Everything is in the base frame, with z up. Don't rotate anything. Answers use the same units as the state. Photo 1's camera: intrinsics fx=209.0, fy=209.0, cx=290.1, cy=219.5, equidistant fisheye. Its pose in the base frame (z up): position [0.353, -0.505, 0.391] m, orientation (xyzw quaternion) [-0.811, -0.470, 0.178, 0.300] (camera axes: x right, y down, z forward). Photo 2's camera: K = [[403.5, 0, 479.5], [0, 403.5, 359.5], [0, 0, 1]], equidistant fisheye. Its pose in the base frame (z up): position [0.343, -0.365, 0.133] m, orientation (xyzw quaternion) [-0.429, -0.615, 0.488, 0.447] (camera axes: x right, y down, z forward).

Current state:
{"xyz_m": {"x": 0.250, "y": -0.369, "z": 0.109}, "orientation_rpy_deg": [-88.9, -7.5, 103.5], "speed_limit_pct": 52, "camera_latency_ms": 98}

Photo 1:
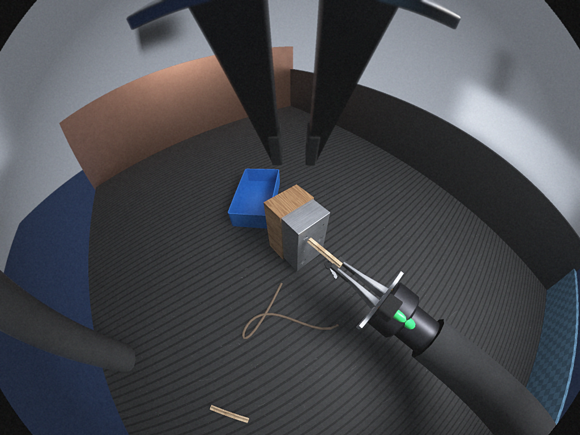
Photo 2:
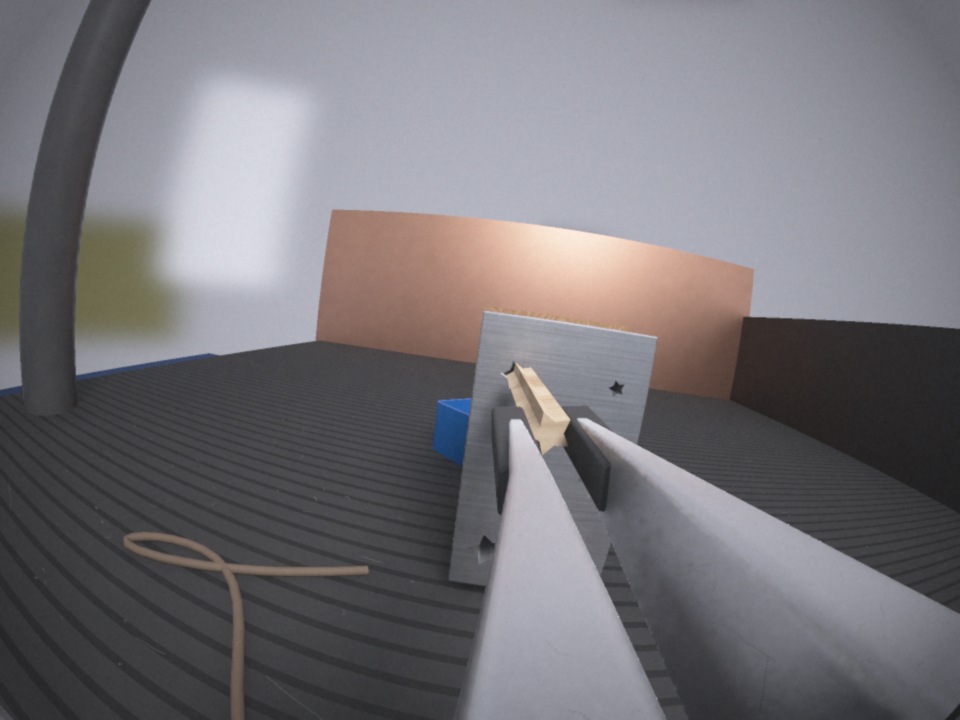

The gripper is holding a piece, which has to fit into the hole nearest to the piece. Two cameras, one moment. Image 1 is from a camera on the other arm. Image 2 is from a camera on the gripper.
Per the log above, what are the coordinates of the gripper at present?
{"x": 0.250, "y": -0.369, "z": 0.109}
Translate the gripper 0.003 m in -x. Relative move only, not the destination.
{"x": -0.003, "y": 0.000, "z": 0.000}
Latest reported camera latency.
98 ms
